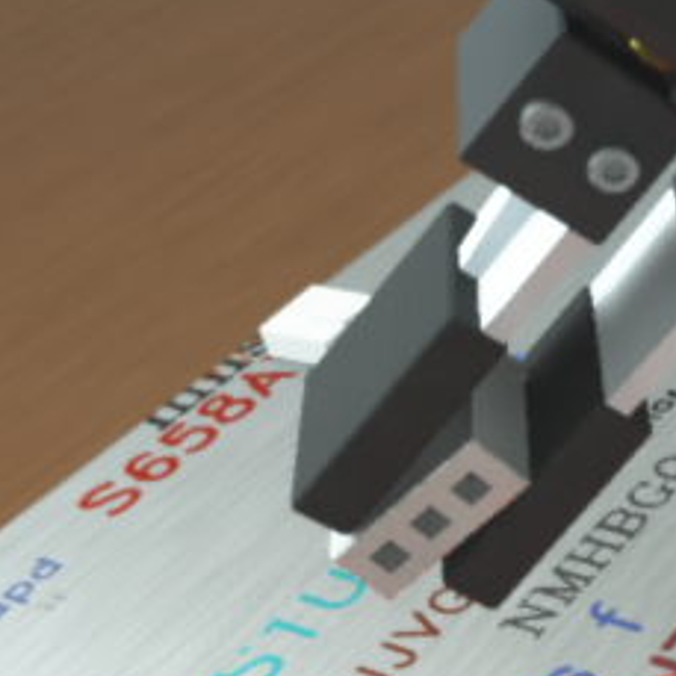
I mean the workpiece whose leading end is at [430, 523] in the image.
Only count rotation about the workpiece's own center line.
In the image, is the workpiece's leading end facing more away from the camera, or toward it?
toward

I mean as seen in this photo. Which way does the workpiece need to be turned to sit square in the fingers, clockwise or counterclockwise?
counterclockwise

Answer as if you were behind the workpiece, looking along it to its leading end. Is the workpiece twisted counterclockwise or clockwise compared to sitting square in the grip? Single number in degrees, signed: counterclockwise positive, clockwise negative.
9.4

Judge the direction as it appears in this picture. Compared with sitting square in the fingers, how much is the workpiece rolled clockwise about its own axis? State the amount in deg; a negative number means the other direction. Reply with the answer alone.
9.4

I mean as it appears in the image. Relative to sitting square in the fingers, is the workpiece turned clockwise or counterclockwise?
clockwise
